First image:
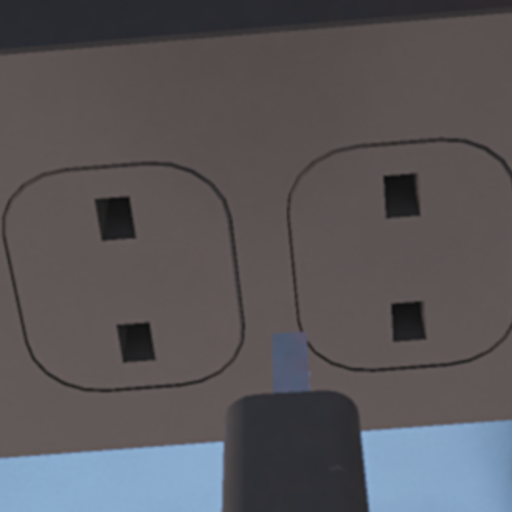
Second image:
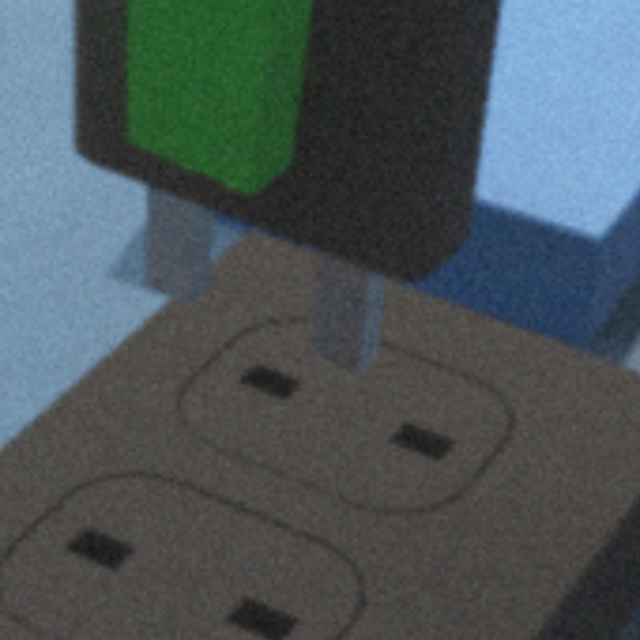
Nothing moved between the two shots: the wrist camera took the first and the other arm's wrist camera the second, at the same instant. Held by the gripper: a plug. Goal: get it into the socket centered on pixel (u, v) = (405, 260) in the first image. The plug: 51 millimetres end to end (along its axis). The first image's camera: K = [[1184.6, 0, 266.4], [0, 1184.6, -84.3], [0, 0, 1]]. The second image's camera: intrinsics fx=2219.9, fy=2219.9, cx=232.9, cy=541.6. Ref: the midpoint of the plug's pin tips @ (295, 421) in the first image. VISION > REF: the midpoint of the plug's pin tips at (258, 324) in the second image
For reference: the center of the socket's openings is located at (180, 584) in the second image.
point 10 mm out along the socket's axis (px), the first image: (414, 309)
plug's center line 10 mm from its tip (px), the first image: (298, 490)
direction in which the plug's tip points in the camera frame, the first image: [-0.01, -0.39, 0.92]
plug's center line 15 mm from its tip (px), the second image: (266, 210)
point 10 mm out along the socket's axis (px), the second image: (183, 517)
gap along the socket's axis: 26 mm
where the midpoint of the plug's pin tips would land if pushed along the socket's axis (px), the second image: (246, 505)
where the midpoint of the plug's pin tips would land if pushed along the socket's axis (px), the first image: (289, 274)
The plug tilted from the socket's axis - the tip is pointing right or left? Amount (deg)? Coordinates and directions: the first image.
0.0 deg
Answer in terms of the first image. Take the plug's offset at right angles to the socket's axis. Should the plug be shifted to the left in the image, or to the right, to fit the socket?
It should be shifted to the right.
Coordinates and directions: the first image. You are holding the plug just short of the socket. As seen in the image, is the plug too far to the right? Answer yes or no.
No
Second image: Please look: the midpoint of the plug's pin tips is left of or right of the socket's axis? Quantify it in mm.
right, 7 mm
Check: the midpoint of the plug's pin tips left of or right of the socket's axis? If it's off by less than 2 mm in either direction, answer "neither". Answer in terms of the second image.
right
